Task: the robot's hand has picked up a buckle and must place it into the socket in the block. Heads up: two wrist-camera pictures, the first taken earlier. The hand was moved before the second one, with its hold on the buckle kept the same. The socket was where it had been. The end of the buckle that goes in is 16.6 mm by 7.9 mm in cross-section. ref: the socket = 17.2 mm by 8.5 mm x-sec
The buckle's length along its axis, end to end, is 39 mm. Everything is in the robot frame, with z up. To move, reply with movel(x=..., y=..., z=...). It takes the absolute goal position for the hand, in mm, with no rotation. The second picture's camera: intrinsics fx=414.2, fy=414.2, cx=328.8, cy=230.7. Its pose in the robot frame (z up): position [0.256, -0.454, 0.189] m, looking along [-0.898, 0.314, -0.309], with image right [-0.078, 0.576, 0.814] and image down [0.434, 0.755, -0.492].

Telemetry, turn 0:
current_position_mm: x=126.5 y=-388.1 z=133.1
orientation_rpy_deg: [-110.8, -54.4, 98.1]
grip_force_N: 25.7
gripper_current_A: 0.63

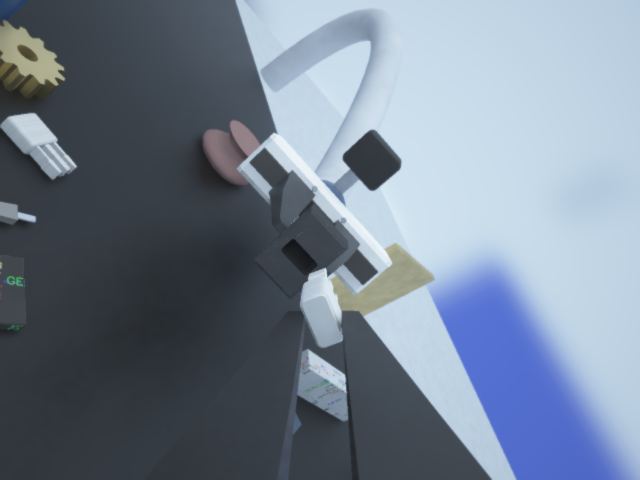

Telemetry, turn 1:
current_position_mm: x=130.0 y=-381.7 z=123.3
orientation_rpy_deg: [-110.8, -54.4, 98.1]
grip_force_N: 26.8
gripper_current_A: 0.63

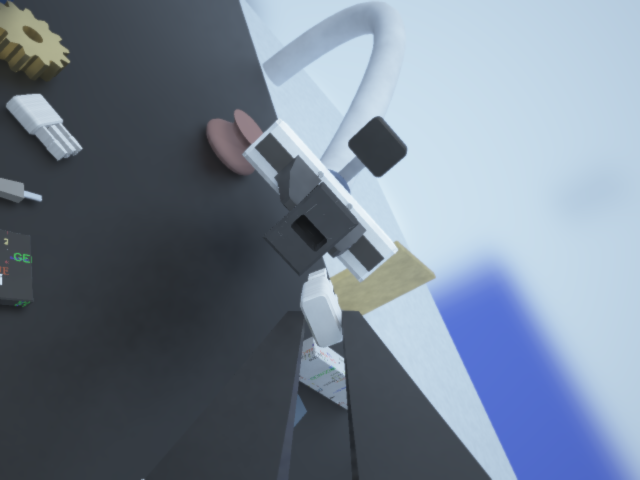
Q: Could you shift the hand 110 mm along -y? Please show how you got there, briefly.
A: Now at x=130.0 y=-381.7 z=123.3
Move by x=0.0 y=-110.0 z=0.0
x: 130.0 + 0.0 = 130.0
y: -381.7 - 110.0 = -491.7
z: 123.3 + 0.0 = 123.3
So: movel(x=130.0, y=-491.7, z=123.3)
